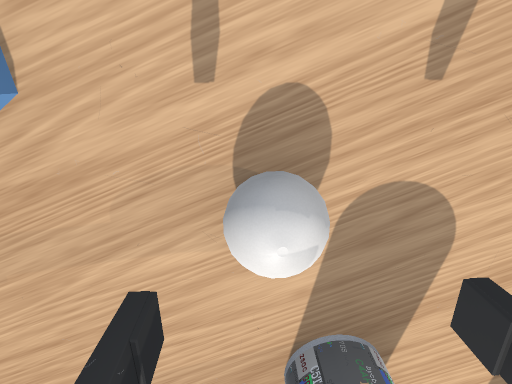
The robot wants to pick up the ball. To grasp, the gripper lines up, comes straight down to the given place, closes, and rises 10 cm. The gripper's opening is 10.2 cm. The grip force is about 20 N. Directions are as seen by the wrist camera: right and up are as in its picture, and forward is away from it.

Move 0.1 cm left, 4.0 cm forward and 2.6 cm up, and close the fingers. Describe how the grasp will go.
It's held firmly, and lifts cleanly.

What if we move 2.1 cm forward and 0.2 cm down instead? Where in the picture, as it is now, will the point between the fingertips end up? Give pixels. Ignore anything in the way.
(301, 293)

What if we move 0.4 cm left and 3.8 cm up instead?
(300, 198)
